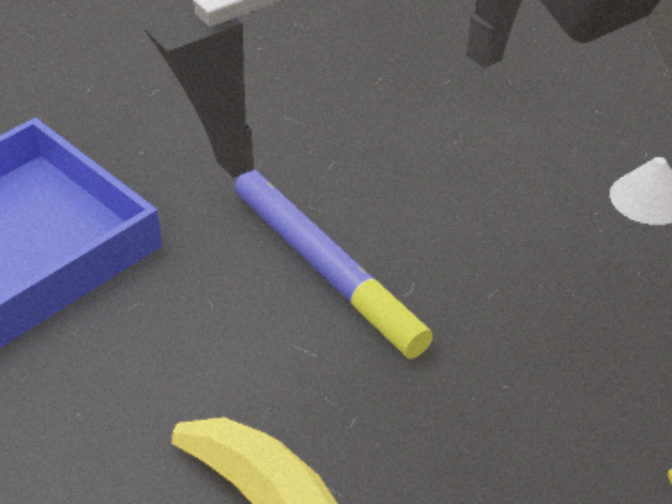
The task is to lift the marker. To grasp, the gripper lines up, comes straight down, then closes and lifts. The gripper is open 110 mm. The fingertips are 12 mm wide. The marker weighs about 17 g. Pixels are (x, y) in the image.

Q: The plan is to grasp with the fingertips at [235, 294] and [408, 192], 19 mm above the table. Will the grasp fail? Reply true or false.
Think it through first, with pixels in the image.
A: Way in: clear.
Between the pads: nothing. They close 3 mm short of it.
Answer: true
